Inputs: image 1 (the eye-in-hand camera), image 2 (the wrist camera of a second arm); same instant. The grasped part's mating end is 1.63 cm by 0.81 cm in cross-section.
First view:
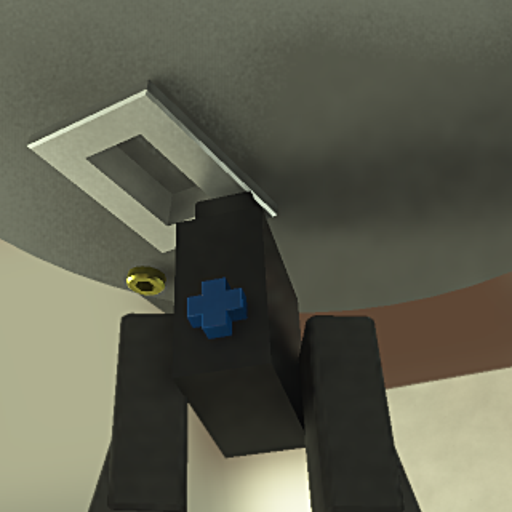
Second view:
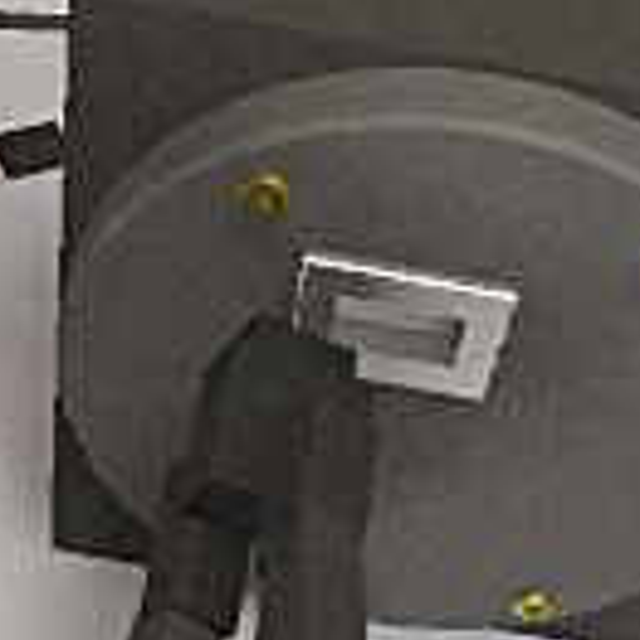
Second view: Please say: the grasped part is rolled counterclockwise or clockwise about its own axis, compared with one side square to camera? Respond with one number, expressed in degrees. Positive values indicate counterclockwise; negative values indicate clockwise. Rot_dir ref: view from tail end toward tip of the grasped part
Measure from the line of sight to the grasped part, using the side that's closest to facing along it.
-20
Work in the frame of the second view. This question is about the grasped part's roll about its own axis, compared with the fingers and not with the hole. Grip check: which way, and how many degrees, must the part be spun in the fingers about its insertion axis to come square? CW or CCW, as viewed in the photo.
CW 18°
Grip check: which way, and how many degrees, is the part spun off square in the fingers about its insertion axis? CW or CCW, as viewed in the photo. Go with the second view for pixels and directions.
CCW 18°
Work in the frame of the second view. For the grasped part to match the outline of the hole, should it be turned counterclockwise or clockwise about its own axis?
counterclockwise
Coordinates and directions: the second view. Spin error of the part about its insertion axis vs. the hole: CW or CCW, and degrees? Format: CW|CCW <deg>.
CW 19
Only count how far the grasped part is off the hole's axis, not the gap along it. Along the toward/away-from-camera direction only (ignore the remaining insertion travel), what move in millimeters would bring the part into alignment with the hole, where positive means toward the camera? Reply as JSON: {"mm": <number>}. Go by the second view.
{"mm": 4}
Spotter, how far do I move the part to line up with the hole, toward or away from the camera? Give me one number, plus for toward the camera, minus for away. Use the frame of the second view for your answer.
+4 mm
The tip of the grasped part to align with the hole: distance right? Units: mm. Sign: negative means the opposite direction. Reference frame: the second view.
14
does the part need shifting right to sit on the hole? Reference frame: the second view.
yes
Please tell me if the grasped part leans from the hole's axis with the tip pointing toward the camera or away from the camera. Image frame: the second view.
toward
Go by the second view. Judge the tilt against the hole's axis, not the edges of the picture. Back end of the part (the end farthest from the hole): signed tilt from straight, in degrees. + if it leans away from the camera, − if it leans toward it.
8°
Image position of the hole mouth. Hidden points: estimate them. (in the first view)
(154,183)
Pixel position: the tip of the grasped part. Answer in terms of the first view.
(239,230)
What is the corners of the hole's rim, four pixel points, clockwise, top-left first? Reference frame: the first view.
(84,158), (140,134), (221,207), (167,226)
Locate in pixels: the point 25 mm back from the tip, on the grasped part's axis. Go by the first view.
(244,383)
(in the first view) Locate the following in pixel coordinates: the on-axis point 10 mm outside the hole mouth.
(144,243)
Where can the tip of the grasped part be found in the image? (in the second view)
(295,344)
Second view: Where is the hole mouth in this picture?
(396,333)
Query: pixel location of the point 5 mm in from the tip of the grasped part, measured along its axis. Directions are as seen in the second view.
(290,374)
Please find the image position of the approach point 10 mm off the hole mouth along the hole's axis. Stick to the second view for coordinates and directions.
(389,386)
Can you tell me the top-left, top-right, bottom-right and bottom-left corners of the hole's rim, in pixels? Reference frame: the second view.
(338,296), (467,319), (453,368), (328,345)
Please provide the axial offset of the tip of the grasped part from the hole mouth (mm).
1 mm
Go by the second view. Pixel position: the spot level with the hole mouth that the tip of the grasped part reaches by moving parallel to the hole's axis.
(296,339)
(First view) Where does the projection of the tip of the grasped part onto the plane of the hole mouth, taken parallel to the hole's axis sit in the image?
(239,224)
